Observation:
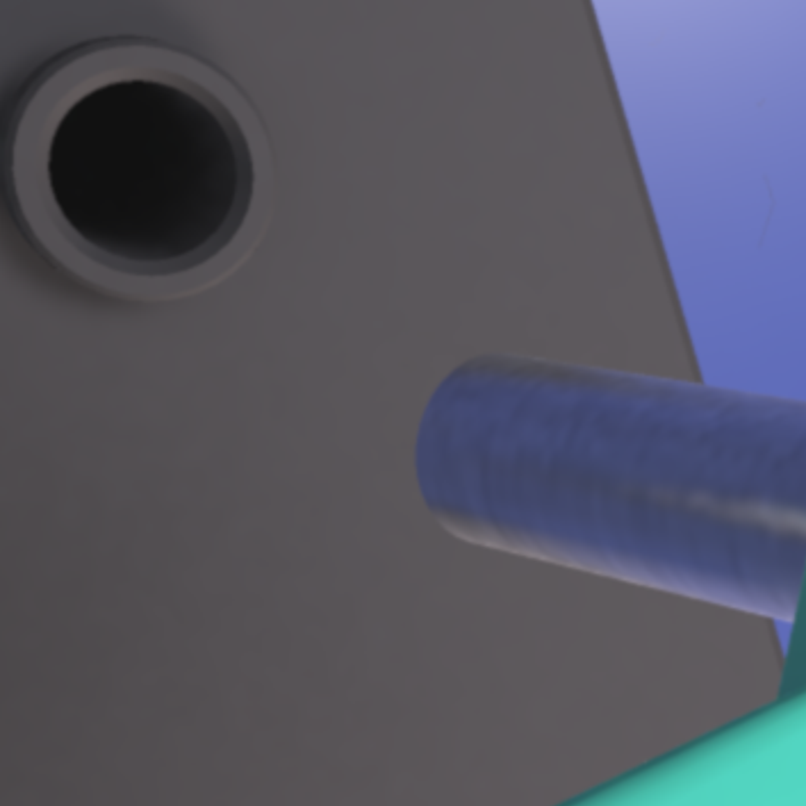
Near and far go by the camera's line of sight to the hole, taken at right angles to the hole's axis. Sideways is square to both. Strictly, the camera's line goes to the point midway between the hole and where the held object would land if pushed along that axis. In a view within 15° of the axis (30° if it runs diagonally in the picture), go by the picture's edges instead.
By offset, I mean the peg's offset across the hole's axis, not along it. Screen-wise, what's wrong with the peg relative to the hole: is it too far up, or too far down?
It's too far down on the screen.

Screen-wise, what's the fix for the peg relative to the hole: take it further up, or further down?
Take it further up on the screen.

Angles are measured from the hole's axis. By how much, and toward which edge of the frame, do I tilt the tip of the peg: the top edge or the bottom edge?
11° toward the top edge

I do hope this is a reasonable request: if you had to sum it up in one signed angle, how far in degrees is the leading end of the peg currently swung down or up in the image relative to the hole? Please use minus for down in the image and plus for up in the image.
-11°

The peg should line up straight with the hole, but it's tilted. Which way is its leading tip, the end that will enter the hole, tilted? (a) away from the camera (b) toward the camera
b

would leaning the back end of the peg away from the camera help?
no

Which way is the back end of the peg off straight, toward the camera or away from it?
Away from the camera, by 15°.

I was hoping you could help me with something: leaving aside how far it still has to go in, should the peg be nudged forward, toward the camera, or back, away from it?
forward

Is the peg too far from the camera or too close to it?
Too far from the camera, by 14.0 mm.

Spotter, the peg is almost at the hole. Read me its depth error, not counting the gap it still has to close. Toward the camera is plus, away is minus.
-14.0 mm
